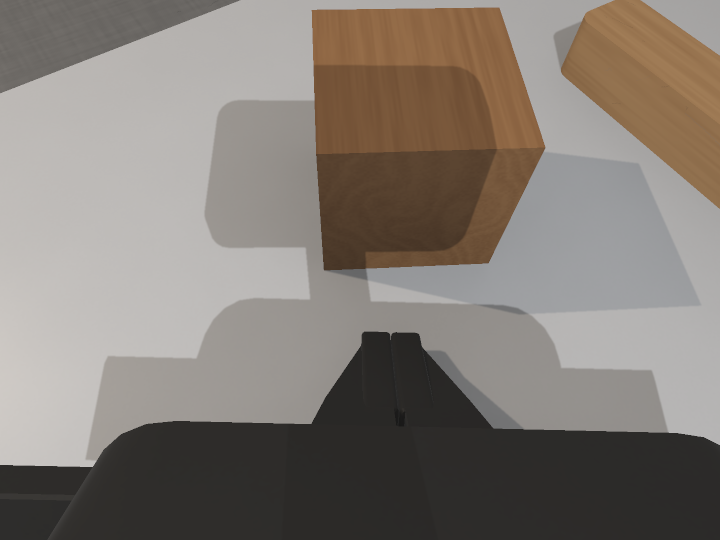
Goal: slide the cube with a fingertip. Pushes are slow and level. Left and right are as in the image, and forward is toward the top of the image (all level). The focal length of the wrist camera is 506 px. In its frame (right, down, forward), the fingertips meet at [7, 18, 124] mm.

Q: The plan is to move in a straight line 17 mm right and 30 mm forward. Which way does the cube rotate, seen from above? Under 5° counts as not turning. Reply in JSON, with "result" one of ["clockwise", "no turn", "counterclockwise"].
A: {"result": "counterclockwise"}

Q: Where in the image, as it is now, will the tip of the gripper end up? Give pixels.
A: [446, 242]

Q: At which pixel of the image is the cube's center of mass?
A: [406, 146]
